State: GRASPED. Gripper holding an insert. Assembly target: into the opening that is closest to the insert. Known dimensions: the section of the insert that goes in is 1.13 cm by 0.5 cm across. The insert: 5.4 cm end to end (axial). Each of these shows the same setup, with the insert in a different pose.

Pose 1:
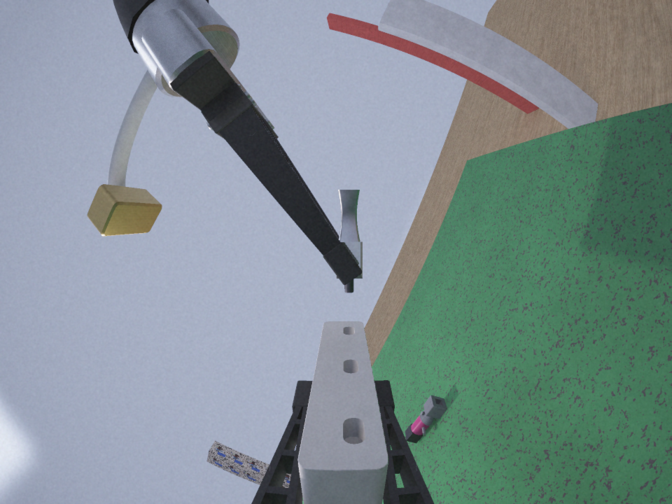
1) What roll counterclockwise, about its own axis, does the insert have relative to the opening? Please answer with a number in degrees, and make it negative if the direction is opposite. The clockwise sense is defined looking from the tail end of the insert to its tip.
0

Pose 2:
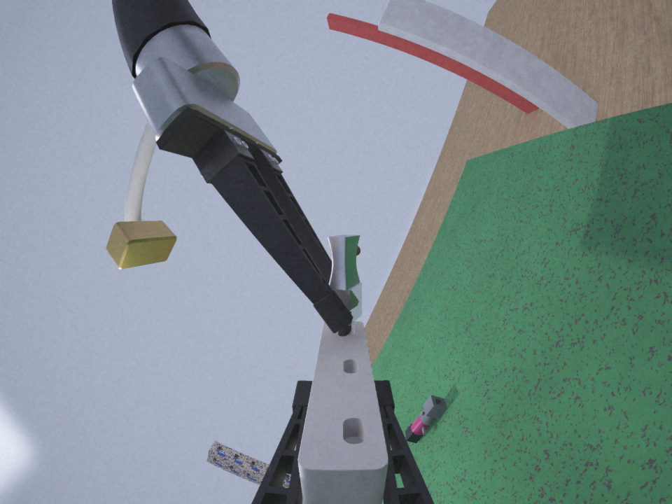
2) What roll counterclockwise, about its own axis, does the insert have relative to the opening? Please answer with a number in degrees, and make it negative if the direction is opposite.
-22

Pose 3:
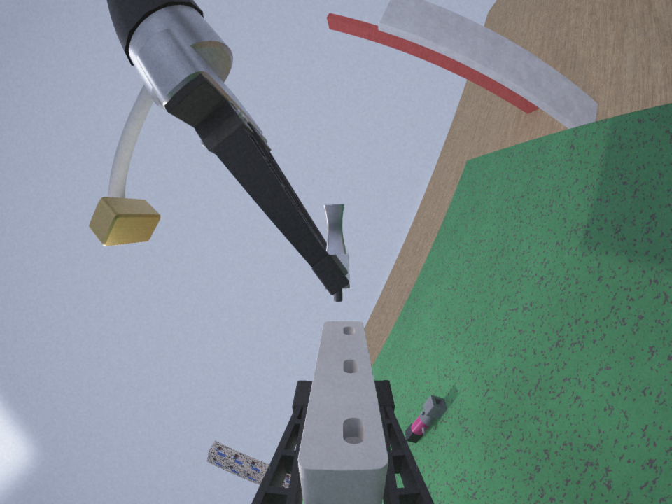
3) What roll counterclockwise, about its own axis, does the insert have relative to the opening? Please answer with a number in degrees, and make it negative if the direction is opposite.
0

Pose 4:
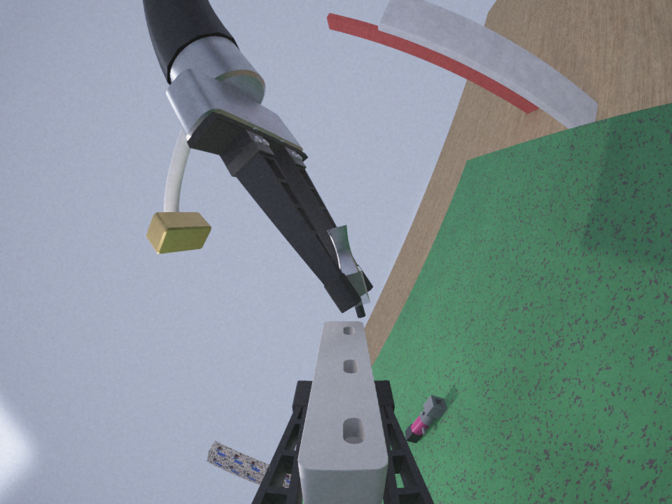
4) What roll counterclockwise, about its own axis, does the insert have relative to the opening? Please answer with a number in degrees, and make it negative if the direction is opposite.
2

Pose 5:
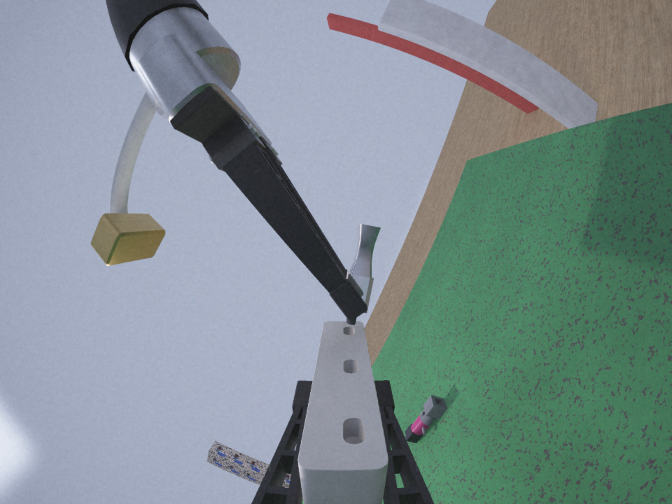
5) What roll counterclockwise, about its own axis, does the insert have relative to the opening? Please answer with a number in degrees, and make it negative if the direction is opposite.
0

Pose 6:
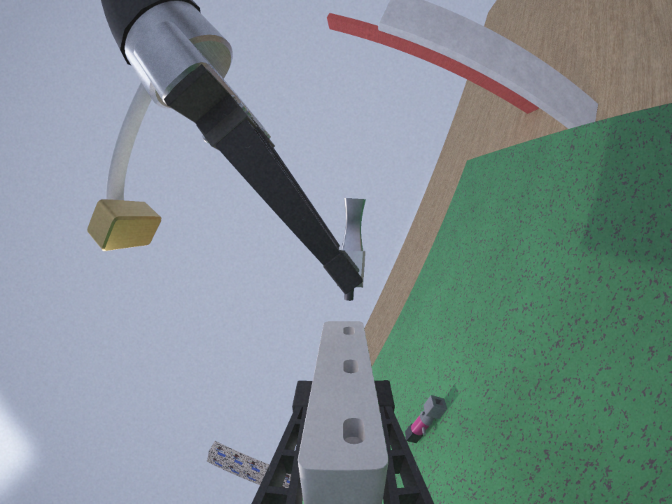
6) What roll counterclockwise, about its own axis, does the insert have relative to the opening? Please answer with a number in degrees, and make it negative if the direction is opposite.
0

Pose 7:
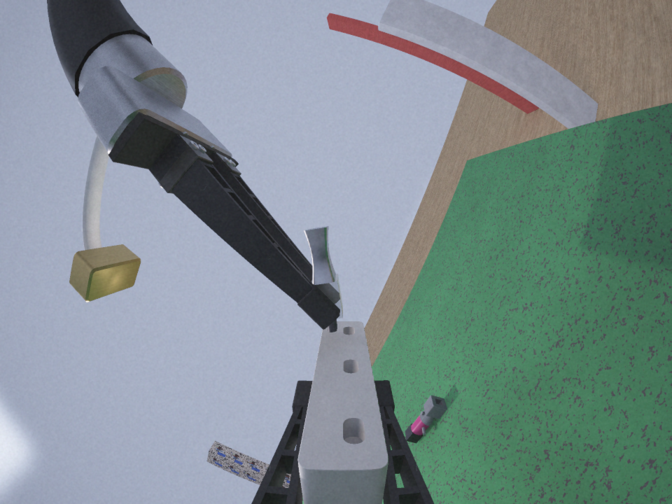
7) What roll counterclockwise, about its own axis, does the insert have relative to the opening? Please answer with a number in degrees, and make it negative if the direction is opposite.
0
